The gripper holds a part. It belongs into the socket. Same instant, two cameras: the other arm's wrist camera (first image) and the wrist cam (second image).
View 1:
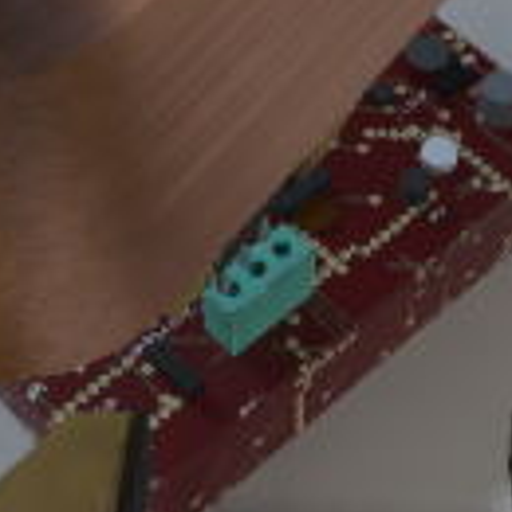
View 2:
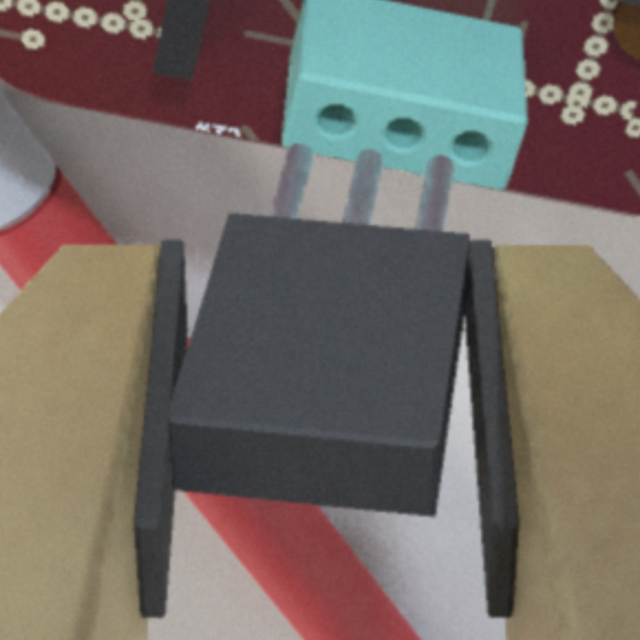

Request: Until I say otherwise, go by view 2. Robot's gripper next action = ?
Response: Swing the part's rear end 6 degrees right, pivoting on its leading end. Twist it 12 degrees clockwise, as seen from its rear end. Move the part 0.002 m right and 0.001 m away from the camera. Then push it straight in.
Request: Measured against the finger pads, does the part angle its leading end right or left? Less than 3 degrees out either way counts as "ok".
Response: right
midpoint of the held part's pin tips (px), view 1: (244, 262)
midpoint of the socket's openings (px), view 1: (258, 268)
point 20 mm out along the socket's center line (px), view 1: (254, 192)
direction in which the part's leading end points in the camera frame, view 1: [0.05, 0.42, 0.91]
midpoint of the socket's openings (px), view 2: (403, 135)
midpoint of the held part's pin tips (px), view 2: (370, 160)
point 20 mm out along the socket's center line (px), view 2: (399, 309)
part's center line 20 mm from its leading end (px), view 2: (331, 336)
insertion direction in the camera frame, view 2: [0.04, -0.57, 0.82]
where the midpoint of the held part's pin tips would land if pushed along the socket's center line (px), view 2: (371, 127)
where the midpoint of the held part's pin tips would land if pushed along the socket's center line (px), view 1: (245, 276)
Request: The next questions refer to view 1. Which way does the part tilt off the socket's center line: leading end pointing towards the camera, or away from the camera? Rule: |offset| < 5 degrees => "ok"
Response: ok
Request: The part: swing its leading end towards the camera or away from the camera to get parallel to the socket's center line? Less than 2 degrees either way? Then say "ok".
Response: towards
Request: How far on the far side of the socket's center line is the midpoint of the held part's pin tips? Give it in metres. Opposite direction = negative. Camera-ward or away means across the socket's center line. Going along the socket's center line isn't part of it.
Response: -0.001
